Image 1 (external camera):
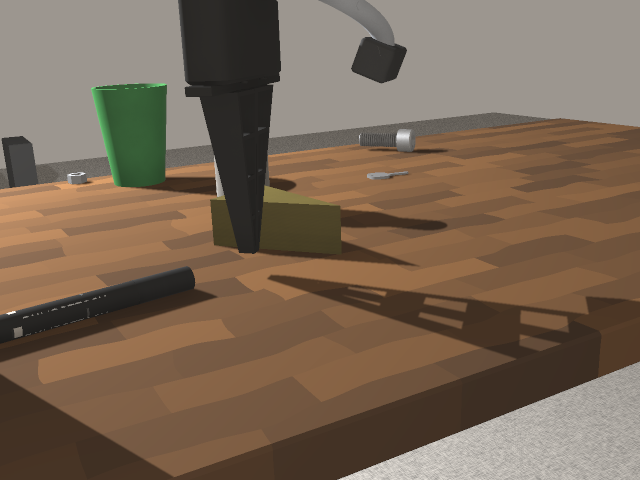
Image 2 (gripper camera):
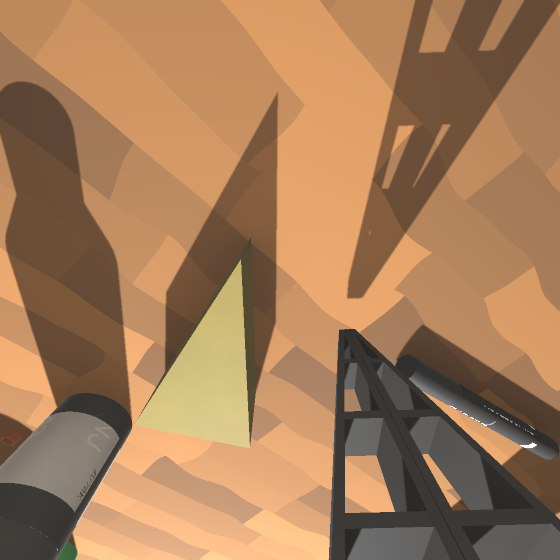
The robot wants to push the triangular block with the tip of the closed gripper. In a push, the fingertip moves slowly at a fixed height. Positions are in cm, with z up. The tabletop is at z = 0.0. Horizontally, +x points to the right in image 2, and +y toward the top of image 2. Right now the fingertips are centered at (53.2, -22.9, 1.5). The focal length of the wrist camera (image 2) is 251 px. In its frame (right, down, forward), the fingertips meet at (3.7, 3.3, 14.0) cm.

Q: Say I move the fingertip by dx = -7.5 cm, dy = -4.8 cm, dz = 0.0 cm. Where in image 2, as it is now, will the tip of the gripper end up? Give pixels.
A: (220, 403)

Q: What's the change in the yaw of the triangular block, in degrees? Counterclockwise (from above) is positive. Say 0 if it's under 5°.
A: -33

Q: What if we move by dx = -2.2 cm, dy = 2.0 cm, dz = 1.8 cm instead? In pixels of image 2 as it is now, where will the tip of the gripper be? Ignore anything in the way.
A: (312, 324)
